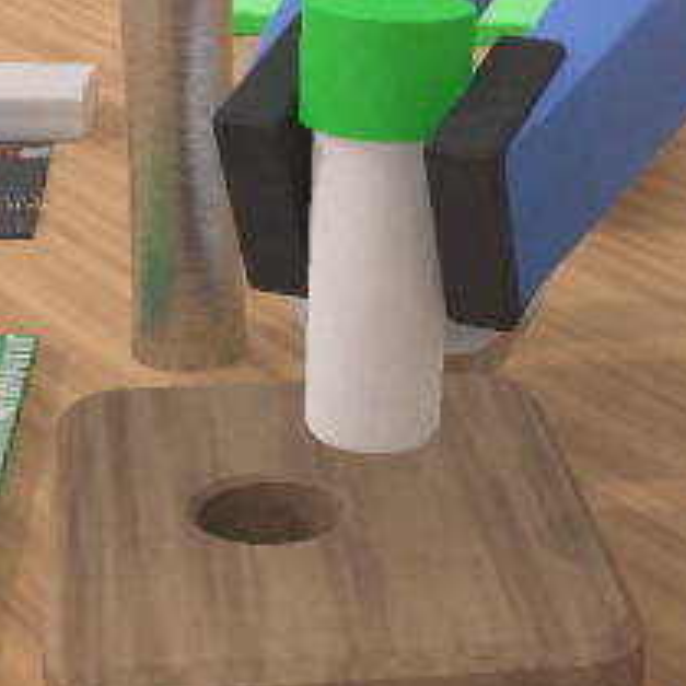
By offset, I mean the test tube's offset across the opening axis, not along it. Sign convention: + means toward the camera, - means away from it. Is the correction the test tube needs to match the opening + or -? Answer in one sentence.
The correction is -.
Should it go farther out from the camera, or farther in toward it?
Farther out from the camera, 9.8 mm.
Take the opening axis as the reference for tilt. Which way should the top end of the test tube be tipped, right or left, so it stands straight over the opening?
It should be tipped left.
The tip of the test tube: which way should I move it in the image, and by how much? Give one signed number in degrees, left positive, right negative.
-2°
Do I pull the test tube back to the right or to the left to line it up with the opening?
left
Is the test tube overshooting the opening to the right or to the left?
right
